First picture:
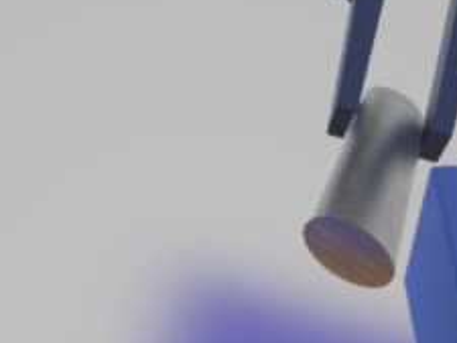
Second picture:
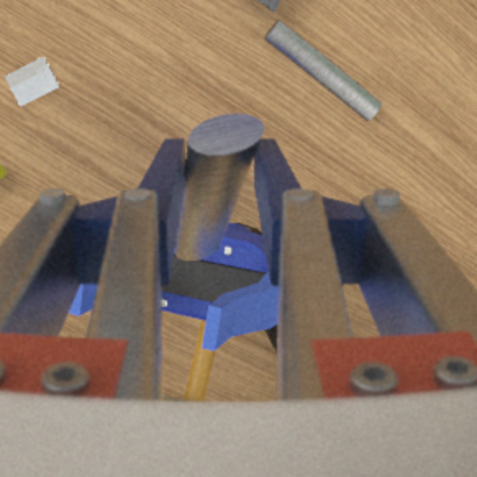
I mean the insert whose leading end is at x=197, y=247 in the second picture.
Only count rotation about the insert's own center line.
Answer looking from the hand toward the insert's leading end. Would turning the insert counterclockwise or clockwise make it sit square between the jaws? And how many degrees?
clockwise, 17.7°
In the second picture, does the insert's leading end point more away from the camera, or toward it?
away
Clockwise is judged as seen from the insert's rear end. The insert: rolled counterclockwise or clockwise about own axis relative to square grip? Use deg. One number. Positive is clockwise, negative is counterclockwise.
-17.7
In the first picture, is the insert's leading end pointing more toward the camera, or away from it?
toward
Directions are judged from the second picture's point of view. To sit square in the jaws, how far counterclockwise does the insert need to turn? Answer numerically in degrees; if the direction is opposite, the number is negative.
-17.7
